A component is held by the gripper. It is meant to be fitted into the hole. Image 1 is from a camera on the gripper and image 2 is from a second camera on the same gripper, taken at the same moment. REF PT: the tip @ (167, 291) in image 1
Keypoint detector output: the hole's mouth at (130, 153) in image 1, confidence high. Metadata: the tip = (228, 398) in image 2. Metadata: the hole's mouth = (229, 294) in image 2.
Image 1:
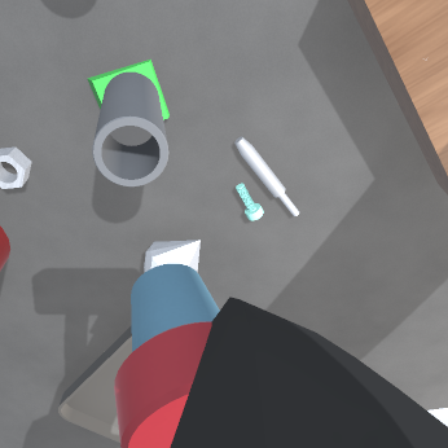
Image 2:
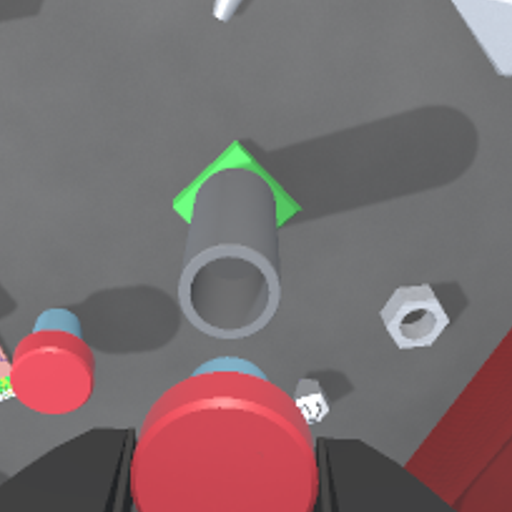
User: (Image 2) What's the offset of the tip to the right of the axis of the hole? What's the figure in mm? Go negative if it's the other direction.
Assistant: 0.9
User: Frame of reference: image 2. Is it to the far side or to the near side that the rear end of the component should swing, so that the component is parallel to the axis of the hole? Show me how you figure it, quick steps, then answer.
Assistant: Tip at (228, 398)
30 mm back along its center line: (223, 476)
If it were straight, that would be at (223, 500)
The difference has a component of 22.7 px to the near side
At about 5.2 px/mm, that's 22.7 / 5.2 = 4.4 mm
Its rear end leans asin(4.4 / 30) = 8° that way, so its tip points to the far side
=> Far side
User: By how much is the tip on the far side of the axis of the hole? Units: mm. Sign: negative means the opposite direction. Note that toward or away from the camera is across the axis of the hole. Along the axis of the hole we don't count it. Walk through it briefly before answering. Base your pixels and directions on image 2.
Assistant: Image 2: tip at (228, 398), hole at (229, 294)
Image 1: tip at (167, 291), hole at (130, 153)
Let g be the gap along the axis, d the offset away from image 2's camera, and s the offset to the right in image 2
s ≈ 0.9 mm
In image 2 it looks 18.8 mm out along the axis: 0.41 g + 0.91 d = 18.8
In image 1 it looks 30.2 mm out along the axis: 0.39 g - 0.37 d + 0.85 s = 30.2
Solving: g = 66.6 mm, d = -9.3 mm
=> -9.3
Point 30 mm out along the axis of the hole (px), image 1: (130, 194)
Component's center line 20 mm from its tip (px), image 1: (188, 365)
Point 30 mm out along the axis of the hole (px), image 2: (226, 349)
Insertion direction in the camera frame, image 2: [0.08, -0.57, 0.82]
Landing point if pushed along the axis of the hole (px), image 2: (235, 258)
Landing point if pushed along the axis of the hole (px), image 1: (154, 166)
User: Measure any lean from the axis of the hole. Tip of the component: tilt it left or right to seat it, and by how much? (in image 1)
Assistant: Right by 8°
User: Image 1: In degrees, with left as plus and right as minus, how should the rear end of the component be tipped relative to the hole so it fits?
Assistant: +8°
